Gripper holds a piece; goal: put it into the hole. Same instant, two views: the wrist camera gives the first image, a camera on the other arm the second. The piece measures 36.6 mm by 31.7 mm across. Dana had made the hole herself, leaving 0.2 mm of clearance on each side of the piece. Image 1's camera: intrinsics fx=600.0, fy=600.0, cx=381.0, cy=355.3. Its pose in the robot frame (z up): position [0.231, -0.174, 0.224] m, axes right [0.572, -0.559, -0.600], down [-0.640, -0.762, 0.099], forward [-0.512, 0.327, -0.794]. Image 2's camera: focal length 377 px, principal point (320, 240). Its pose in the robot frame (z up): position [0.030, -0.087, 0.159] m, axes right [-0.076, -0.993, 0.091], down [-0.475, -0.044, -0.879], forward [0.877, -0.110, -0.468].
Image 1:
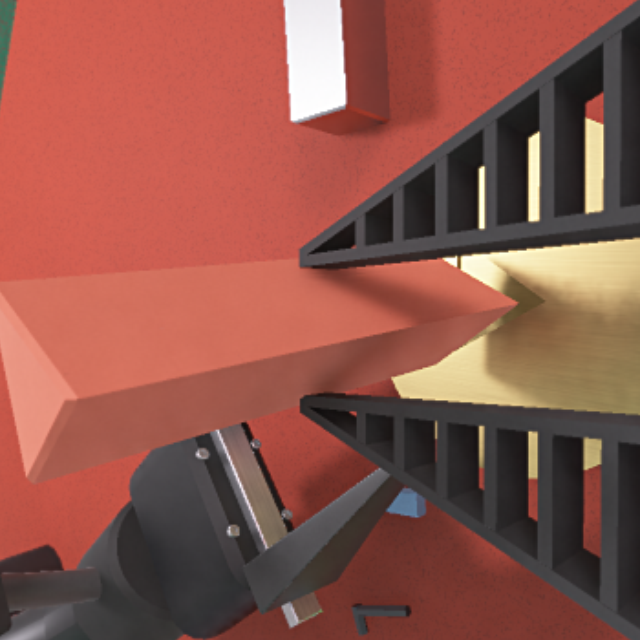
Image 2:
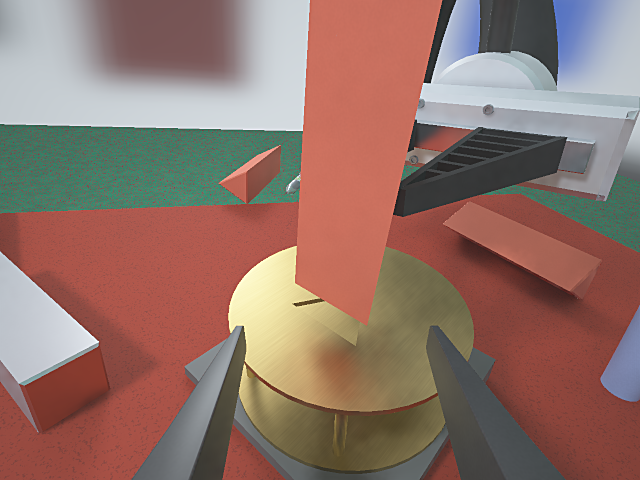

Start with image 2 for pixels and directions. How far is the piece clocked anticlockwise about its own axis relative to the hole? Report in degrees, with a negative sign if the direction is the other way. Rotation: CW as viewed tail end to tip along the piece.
6
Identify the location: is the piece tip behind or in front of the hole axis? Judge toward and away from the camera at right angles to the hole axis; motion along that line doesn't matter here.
in front
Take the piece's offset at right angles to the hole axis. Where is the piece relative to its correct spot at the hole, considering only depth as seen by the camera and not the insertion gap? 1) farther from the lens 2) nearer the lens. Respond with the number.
2
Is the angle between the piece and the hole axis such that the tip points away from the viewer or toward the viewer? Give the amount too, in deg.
4° away
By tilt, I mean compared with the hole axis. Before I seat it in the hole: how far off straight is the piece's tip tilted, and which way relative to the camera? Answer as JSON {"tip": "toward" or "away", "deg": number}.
{"tip": "away", "deg": 4}
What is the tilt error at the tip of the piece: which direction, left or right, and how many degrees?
Left, 3°
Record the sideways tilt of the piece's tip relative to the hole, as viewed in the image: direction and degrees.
Left, 3°
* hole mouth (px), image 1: (483, 297)
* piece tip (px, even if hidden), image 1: (459, 305)
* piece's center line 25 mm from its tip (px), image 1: (405, 316)
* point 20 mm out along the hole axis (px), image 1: (446, 298)
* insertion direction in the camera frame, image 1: [0.67, -0.09, 0.74]
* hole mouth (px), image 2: (337, 311)
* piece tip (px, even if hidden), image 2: (342, 291)
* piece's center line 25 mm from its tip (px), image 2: (350, 245)
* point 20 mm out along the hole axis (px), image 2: (340, 276)
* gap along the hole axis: 13 mm
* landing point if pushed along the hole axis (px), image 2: (341, 313)
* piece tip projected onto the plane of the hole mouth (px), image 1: (483, 304)
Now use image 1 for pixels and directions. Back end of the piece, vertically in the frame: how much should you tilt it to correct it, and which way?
5°, up
